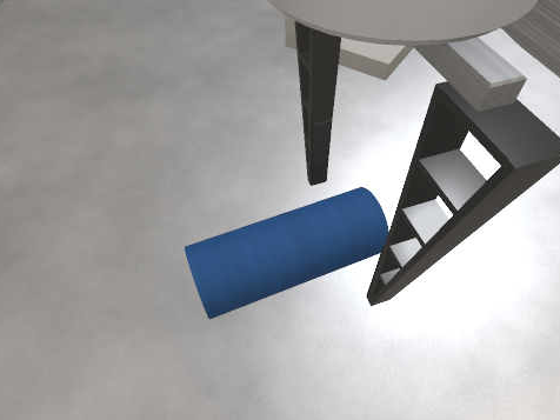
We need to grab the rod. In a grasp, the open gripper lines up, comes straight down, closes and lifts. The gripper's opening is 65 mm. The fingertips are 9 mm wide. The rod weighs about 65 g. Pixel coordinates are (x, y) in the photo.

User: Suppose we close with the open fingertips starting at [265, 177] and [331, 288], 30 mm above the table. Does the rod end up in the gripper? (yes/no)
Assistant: no
